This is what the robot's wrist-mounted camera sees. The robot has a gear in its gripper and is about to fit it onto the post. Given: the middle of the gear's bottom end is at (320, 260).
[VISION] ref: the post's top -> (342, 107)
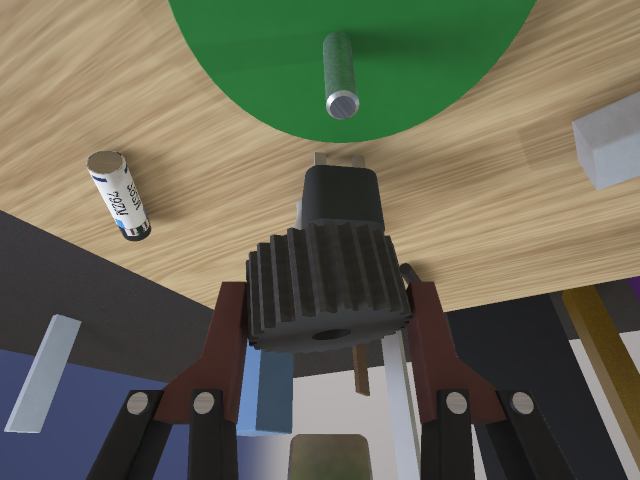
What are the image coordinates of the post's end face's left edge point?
(329, 108)
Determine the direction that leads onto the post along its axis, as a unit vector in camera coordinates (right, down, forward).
[-0.02, -0.84, 0.55]
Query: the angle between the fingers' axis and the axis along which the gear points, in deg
8.9°
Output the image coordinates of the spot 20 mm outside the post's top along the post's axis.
(347, 150)
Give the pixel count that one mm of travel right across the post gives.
3.1
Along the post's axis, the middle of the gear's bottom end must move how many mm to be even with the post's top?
41 mm
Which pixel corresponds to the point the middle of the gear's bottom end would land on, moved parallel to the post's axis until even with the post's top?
(317, 169)
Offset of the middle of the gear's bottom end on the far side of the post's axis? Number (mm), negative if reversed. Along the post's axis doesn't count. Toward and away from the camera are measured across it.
26
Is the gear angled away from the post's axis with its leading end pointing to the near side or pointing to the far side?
near side
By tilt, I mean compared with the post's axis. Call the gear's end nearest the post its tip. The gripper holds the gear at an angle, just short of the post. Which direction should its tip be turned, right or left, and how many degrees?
Right, 6.1 degrees
